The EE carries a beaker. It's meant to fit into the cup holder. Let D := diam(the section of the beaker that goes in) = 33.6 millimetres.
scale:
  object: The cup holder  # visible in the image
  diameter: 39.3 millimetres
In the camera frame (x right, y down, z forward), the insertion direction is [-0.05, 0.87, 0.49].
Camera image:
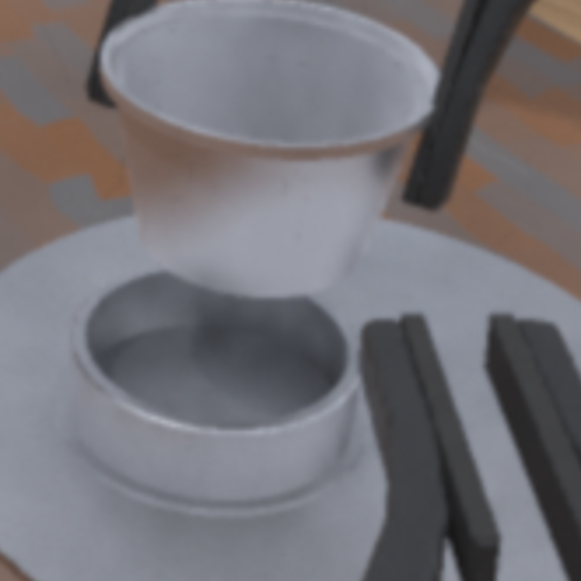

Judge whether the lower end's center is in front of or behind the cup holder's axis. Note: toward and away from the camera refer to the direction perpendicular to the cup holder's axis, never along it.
Behind

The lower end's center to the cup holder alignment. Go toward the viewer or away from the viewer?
Toward

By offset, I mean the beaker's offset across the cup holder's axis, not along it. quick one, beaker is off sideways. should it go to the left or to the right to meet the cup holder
to the left
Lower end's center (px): [250, 234]
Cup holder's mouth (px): [216, 339]
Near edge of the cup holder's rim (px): [206, 420]
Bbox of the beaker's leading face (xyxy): [138, 177, 364, 297]
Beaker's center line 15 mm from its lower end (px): [260, 145]
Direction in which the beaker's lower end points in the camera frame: [-0.05, 0.87, 0.49]

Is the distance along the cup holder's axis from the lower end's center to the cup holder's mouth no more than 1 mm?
No
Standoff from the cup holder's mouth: 14 mm
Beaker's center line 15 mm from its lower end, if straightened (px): [260, 145]
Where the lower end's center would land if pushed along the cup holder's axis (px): [241, 313]
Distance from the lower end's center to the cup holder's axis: 8 mm
